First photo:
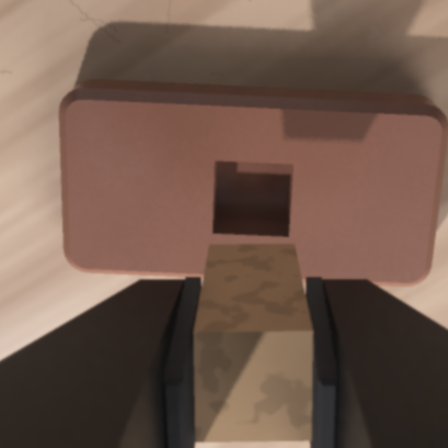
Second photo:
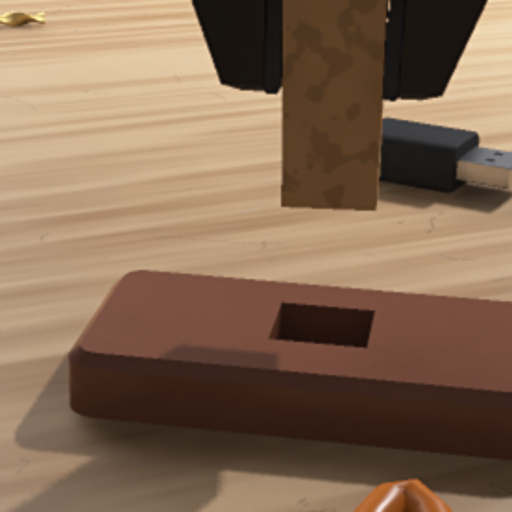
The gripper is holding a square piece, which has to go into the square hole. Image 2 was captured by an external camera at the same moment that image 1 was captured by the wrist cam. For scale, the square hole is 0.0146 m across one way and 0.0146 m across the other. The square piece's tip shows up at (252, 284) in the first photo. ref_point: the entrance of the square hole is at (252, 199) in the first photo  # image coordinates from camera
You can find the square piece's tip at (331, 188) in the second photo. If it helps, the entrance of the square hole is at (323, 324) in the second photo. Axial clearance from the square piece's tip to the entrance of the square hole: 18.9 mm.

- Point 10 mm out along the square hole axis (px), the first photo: (251, 221)
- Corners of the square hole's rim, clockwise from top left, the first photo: (214, 160), (293, 164), (289, 237), (212, 233)
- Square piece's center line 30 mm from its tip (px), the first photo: (253, 379)
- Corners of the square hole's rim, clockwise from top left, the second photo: (281, 302), (375, 310), (367, 348), (268, 339)
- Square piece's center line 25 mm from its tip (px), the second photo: (336, 23)
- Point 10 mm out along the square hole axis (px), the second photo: (326, 262)
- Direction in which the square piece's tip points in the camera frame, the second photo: [0.01, 0.82, 0.58]
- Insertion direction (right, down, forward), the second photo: [-0.03, 0.88, 0.47]
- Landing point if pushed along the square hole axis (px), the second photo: (324, 306)
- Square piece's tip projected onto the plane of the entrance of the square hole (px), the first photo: (253, 235)
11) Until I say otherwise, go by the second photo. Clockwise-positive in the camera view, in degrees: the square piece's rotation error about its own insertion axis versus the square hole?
-3°
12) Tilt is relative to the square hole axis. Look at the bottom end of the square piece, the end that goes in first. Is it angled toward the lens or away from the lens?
away
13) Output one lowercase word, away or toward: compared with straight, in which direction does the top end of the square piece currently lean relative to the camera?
toward
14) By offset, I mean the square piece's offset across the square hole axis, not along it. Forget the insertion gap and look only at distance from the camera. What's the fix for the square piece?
Move it toward the camera.
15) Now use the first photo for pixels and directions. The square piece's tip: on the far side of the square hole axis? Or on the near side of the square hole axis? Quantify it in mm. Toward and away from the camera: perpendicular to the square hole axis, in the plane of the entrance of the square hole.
Far side, 7 mm
